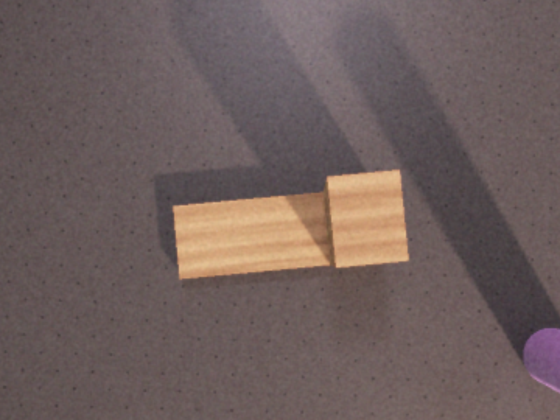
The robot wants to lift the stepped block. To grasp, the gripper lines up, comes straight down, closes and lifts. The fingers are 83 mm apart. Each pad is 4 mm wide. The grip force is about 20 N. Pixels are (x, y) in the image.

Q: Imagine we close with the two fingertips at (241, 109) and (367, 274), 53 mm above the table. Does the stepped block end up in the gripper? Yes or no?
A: No
